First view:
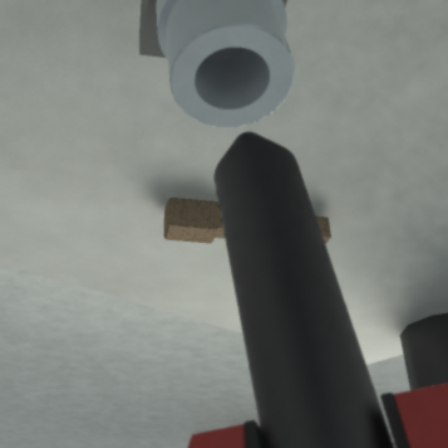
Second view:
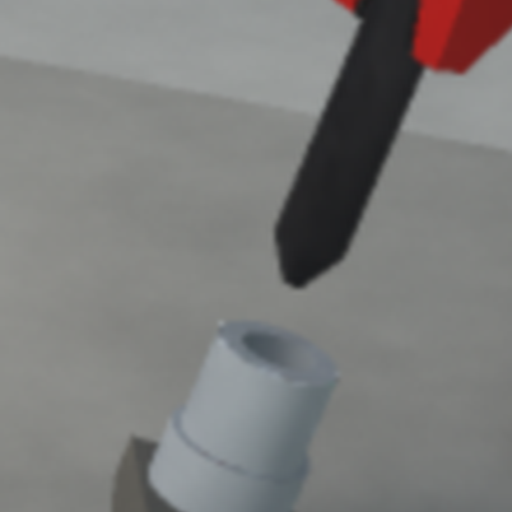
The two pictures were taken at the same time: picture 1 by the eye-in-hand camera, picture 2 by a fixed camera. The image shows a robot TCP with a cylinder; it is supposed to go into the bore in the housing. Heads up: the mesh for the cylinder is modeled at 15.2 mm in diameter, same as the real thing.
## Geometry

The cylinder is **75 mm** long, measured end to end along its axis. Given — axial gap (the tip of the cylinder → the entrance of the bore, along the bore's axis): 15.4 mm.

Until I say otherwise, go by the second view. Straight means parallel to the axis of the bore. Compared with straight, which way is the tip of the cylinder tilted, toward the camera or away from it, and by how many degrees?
Away from the camera, 2°
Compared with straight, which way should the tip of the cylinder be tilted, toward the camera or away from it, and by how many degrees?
Toward the camera, 2°
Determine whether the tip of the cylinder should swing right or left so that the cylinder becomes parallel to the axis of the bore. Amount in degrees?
0°
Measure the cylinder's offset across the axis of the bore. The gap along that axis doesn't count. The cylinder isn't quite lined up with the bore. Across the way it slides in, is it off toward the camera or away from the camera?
toward
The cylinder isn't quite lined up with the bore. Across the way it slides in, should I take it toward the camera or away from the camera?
away
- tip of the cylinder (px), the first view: [247, 141]
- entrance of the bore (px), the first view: [232, 79]
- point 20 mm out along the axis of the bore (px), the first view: [244, 140]
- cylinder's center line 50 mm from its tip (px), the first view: [311, 385]
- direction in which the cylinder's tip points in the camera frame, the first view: [-0.02, -0.61, 0.79]
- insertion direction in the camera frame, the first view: [0.01, -0.60, 0.80]
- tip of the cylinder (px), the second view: [292, 282]
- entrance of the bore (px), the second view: [279, 351]
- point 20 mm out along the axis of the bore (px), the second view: [316, 263]
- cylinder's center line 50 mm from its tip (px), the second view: [386, 59]
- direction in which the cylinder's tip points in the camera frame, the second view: [-0.39, 0.89, 0.22]
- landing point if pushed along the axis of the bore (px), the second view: [263, 350]
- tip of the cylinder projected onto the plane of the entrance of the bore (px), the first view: [237, 94]
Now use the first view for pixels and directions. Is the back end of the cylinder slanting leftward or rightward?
It slants rightward.
